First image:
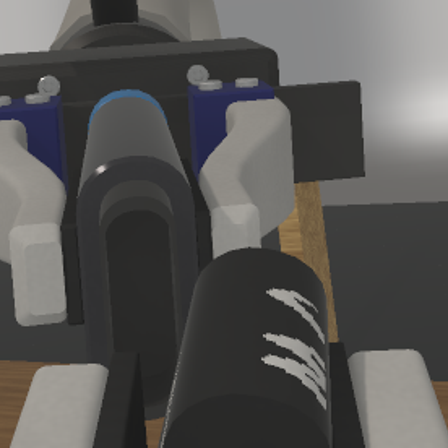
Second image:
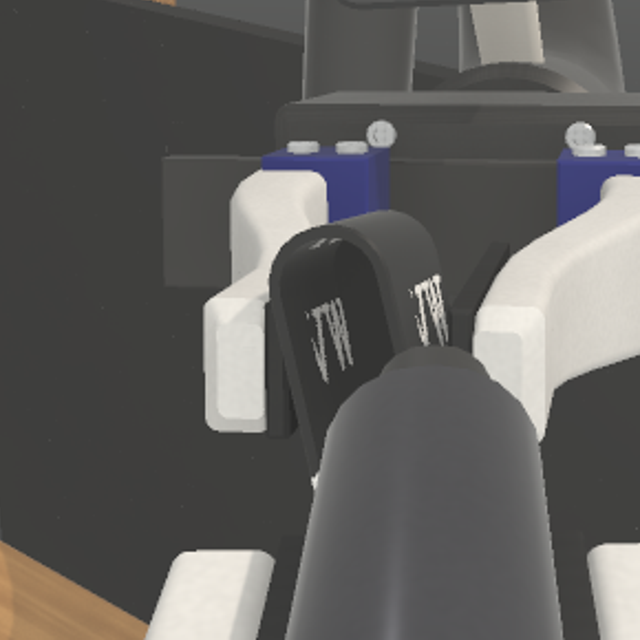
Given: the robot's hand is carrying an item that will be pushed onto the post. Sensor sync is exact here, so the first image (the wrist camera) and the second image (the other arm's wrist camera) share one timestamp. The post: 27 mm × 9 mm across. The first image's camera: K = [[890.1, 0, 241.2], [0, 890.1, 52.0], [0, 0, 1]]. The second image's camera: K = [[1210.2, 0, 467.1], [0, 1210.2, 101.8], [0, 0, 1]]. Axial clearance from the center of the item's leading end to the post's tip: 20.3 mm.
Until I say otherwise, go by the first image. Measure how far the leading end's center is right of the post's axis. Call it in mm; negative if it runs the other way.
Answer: +8.4
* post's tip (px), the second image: [437, 503]
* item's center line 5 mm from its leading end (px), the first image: [235, 417]
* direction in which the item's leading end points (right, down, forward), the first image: [0.07, -0.35, 0.93]
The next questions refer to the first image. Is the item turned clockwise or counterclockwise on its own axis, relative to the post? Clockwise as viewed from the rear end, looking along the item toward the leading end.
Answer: clockwise
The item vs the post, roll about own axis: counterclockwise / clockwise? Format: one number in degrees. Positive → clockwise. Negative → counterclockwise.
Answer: +14.8
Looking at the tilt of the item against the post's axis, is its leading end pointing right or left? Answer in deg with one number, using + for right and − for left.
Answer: +14.5
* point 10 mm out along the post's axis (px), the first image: [146, 343]
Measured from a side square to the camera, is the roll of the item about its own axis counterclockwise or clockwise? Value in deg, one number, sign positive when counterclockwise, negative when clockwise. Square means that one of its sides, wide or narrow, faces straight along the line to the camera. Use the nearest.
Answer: -7.2
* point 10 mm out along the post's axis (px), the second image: [439, 436]
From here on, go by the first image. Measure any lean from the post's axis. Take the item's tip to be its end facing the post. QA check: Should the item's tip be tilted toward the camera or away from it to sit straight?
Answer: The tip should be tilted 14.0° away from the camera.
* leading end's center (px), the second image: [350, 384]
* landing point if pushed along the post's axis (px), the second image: [328, 508]
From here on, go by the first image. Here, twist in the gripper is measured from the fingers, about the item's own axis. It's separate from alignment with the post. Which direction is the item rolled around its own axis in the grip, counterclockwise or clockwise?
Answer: clockwise
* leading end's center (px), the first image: [239, 379]
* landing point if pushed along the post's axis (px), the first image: [215, 303]
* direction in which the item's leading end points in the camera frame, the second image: [-0.22, -0.01, -0.98]
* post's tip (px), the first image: [143, 309]
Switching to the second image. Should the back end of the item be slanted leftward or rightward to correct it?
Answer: It should be slanted leftward.
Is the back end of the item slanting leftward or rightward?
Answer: It slants rightward.
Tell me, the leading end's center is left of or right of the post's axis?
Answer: left
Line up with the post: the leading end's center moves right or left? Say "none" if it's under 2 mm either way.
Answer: right
